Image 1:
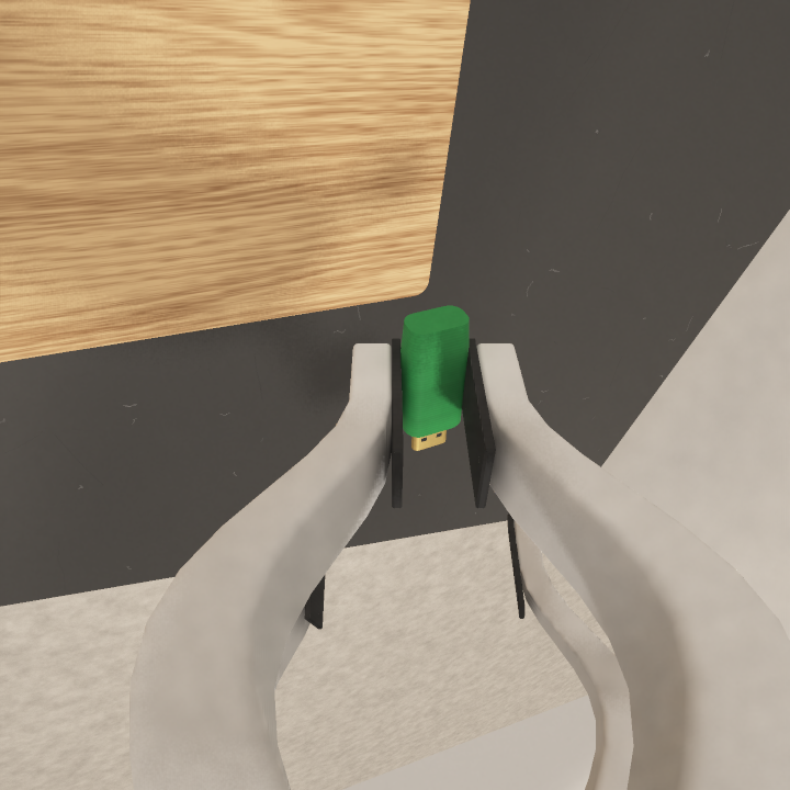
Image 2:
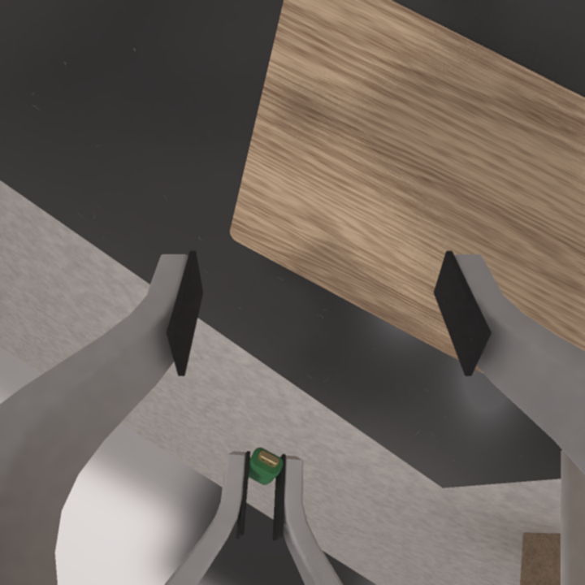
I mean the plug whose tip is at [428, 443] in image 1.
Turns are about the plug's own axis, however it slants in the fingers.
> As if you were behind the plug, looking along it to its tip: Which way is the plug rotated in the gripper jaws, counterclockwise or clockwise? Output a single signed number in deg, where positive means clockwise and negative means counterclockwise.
-22
